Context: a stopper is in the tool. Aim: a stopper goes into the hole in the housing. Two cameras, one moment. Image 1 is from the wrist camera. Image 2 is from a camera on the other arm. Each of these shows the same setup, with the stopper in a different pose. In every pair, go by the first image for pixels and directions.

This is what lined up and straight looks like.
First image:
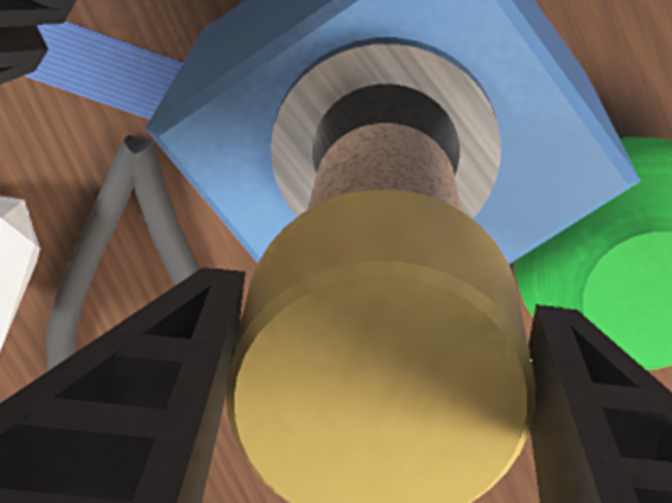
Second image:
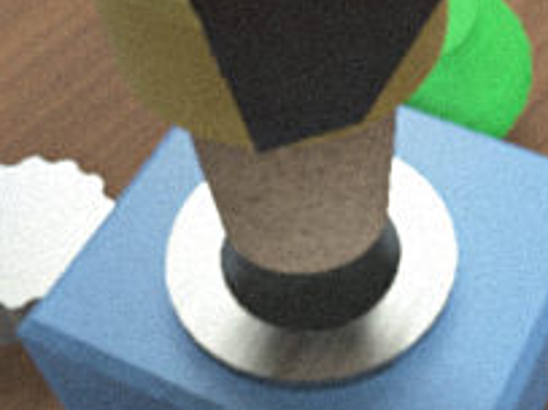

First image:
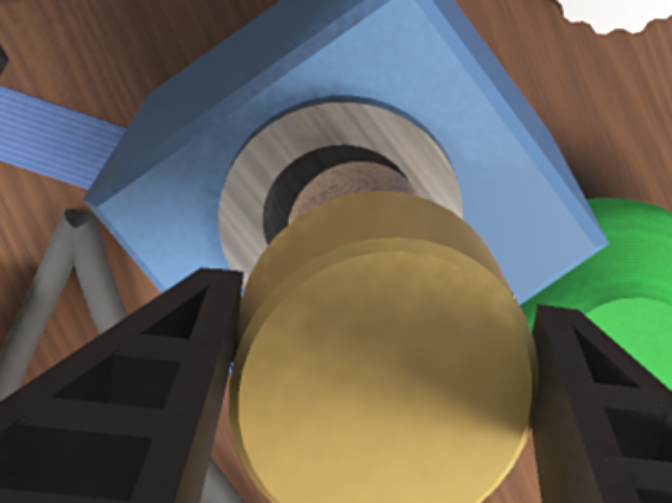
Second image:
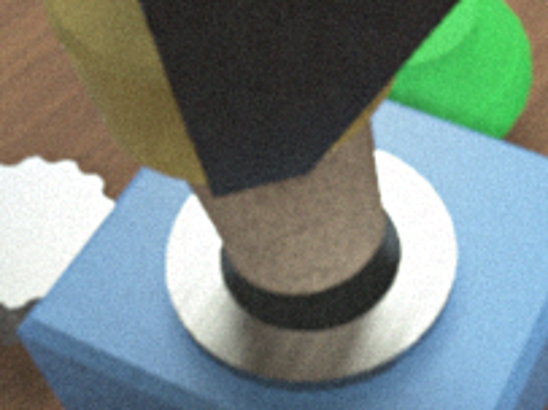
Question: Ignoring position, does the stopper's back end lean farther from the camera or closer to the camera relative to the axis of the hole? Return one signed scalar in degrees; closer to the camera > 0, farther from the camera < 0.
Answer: 6.2

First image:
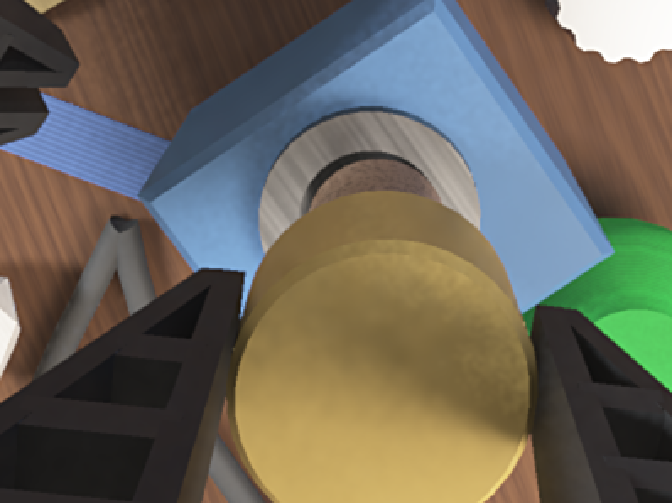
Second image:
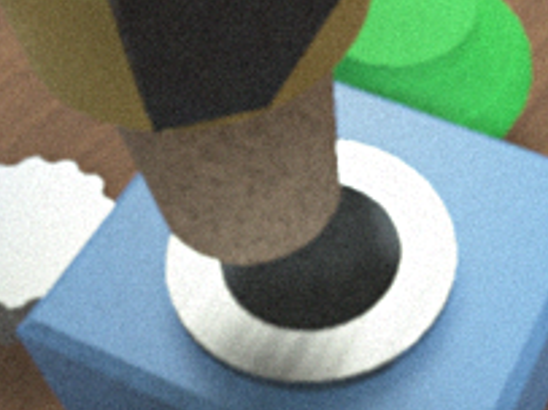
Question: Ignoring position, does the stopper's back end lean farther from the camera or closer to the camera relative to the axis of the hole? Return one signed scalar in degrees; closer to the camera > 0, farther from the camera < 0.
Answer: 2.6

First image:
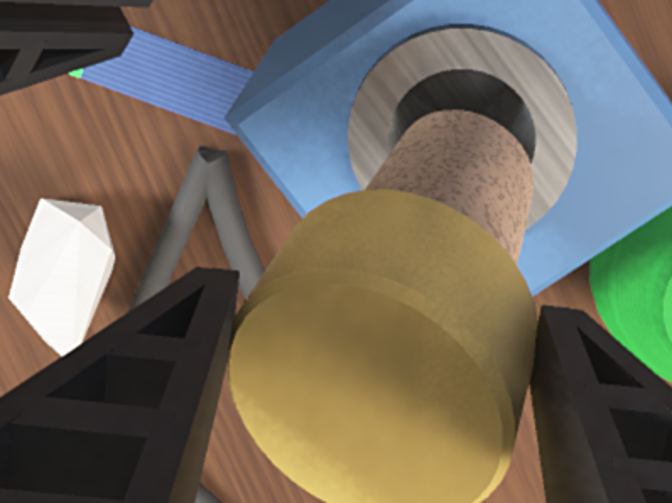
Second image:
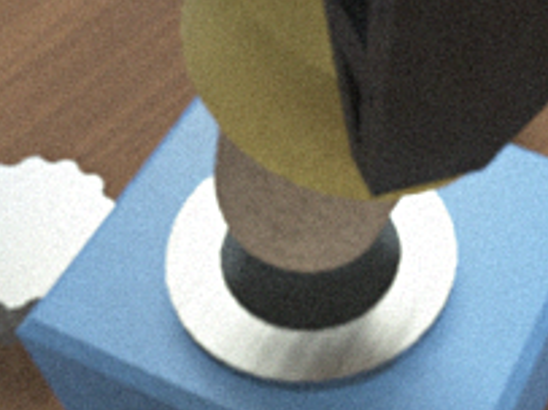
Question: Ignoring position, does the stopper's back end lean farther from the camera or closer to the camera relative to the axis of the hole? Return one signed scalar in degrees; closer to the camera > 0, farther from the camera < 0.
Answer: -8.7
